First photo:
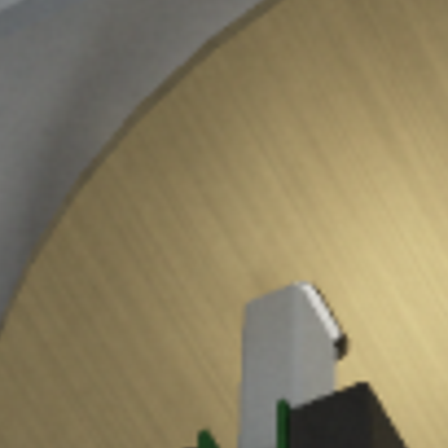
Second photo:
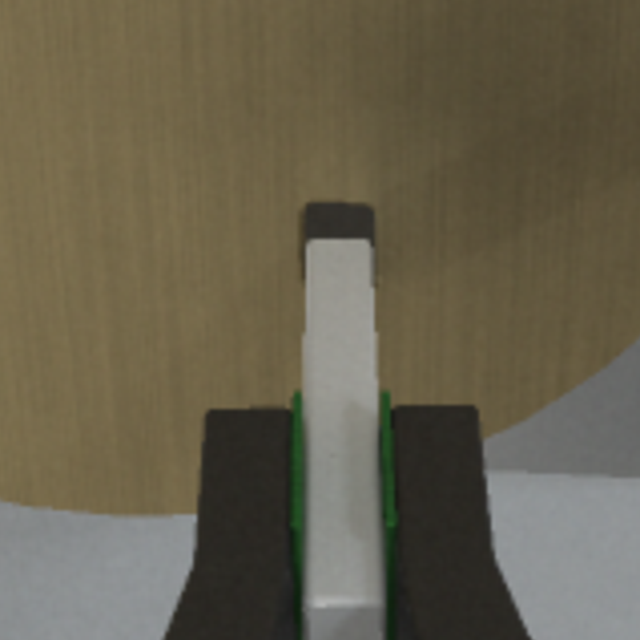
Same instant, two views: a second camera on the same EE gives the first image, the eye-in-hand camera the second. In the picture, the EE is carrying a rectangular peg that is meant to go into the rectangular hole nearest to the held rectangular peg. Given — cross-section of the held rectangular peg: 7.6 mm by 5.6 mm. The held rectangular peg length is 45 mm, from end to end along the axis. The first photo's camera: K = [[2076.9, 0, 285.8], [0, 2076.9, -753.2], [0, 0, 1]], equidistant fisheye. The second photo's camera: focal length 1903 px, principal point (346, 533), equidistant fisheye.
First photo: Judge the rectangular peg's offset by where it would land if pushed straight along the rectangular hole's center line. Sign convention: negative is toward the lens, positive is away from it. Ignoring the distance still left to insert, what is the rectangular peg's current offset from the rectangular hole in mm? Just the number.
-1.7
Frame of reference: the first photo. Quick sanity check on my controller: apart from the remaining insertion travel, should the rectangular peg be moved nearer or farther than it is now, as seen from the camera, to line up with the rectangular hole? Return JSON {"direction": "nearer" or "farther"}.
{"direction": "farther"}
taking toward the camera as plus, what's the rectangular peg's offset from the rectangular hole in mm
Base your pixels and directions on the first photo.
+1.7 mm
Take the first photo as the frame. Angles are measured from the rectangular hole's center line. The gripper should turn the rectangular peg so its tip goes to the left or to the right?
So the tip goes to the left.
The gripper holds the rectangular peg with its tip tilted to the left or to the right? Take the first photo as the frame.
The tip is tilted to the right.
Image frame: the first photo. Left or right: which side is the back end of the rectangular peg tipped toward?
Left
